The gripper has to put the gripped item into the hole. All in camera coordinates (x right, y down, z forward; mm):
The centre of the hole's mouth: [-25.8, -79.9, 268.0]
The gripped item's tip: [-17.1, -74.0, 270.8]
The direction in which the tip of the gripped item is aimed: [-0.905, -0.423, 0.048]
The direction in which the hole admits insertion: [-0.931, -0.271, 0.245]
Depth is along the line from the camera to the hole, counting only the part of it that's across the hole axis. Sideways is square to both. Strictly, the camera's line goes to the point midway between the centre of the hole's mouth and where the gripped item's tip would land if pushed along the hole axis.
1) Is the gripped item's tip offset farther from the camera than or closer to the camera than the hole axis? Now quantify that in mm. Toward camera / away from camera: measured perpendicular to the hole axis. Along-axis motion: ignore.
farther, 4.2 mm
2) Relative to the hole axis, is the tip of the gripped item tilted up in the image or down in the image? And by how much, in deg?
up, 11 deg
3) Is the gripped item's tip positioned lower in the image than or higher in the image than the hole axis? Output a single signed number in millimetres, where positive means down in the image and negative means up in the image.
4.5
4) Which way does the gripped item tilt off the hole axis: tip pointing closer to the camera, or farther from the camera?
closer
